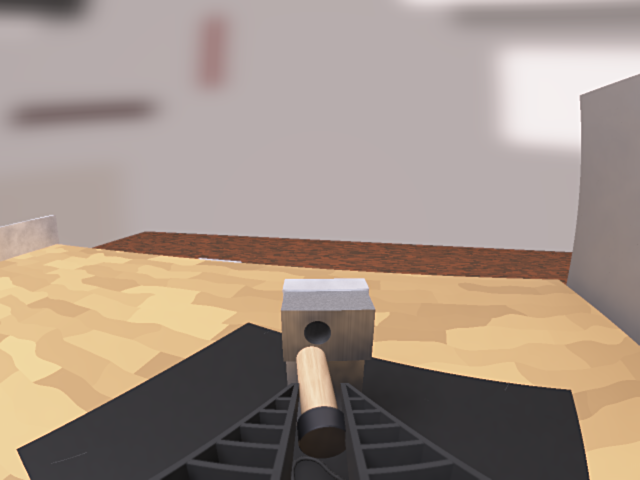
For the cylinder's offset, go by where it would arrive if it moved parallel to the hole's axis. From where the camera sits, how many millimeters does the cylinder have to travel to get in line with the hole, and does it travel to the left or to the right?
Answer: 4.4 mm, to the right

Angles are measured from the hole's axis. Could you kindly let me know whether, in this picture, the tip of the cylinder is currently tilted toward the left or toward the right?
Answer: The tip is tilted toward the left.

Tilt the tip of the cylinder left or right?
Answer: Right

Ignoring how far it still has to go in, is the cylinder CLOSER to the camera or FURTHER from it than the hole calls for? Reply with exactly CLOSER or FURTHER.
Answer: FURTHER

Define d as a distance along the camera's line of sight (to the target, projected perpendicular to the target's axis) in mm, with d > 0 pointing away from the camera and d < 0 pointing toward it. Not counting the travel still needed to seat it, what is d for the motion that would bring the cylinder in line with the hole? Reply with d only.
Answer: -3.5
